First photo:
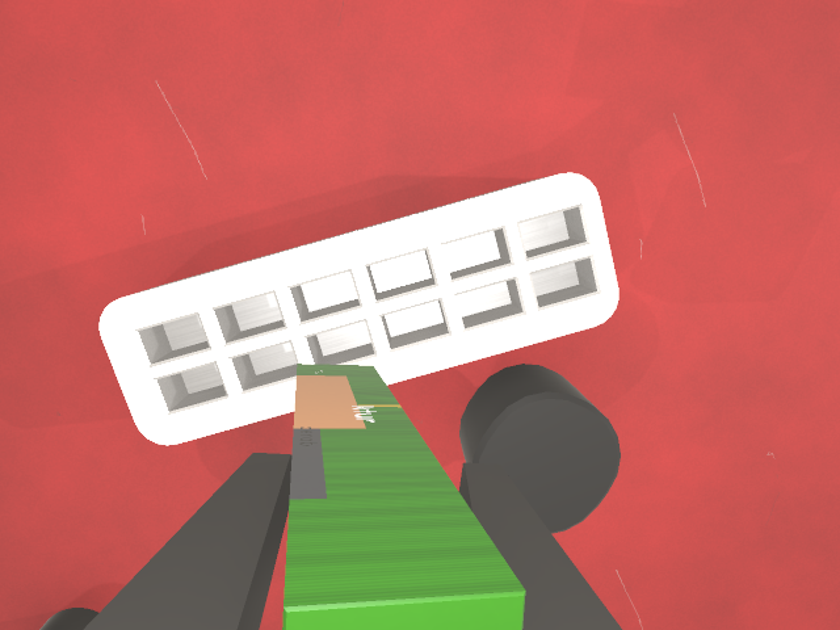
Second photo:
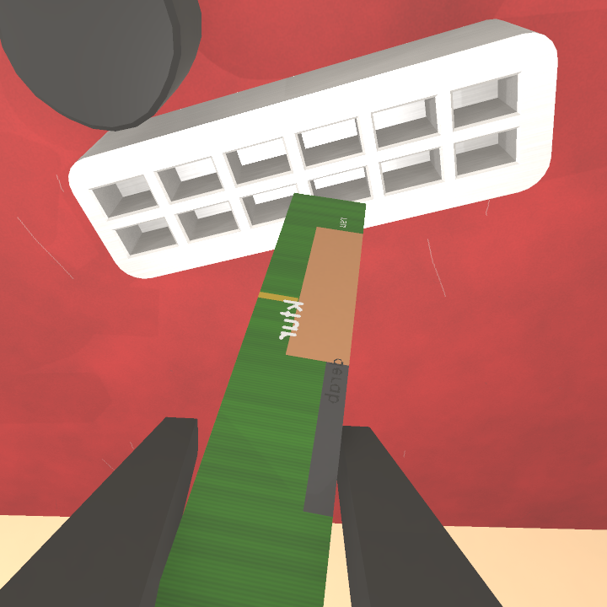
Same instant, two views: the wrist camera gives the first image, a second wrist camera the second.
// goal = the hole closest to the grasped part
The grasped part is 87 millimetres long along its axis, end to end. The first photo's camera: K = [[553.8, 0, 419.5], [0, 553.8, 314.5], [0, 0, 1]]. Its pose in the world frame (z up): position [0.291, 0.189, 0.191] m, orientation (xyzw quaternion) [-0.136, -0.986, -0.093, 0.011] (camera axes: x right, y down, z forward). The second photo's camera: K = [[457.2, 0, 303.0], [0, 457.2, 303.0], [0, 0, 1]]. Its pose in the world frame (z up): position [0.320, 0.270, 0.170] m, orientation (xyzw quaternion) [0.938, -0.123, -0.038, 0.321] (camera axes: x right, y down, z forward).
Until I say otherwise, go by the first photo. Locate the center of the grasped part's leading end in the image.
(334, 384)
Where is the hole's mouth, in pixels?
(340, 346)
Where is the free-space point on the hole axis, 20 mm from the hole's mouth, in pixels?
(333, 364)
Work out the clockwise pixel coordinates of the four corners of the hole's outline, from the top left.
(305, 338), (364, 321), (374, 354), (316, 370)
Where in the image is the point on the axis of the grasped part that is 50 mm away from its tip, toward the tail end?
(355, 465)
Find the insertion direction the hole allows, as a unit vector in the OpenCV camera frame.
[-0.05, -0.18, 0.98]
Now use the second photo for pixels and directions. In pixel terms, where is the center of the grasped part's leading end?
(327, 214)
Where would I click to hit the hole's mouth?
(330, 144)
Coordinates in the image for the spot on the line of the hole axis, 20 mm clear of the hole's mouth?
(334, 168)
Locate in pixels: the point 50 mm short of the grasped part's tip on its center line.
(290, 385)
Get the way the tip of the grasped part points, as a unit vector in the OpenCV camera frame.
[0.15, -0.67, 0.73]
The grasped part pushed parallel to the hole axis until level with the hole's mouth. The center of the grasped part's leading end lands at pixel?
(320, 150)
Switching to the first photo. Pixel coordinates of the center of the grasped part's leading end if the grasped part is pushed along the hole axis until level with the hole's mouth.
(350, 340)
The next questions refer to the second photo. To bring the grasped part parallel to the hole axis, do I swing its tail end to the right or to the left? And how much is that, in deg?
right, 10 degrees
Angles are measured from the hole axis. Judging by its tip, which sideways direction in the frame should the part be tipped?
Left
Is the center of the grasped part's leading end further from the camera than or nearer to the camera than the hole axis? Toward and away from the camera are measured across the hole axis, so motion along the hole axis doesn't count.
further
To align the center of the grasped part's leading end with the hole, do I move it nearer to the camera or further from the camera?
nearer
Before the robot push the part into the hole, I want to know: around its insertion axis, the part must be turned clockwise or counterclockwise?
Counterclockwise
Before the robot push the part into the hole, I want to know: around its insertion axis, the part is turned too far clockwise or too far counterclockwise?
Too far clockwise
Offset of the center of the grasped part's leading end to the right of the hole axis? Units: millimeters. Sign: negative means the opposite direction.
-3.2
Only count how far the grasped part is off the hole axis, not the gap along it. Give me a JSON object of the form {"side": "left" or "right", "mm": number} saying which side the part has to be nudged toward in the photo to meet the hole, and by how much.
{"side": "right", "mm": 3.2}
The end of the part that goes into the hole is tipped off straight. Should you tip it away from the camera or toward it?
away
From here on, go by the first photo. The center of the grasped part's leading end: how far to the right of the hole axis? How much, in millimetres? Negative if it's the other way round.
2.9
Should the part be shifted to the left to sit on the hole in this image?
Yes
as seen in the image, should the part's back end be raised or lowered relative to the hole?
it should be lowered.
